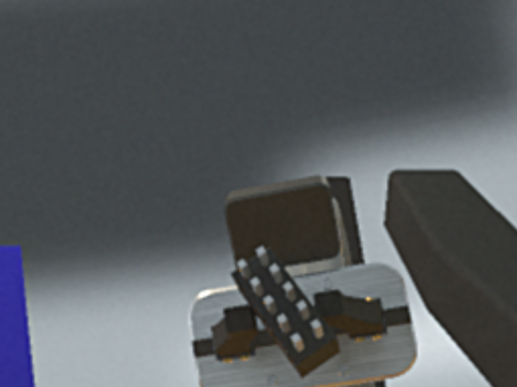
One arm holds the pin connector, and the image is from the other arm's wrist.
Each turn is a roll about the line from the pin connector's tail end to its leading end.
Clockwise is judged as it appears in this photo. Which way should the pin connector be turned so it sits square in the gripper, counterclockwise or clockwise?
Clockwise
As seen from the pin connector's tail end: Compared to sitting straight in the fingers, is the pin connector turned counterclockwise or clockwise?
Clockwise
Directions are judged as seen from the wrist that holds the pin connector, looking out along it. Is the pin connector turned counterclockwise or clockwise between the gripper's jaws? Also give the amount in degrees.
26° clockwise
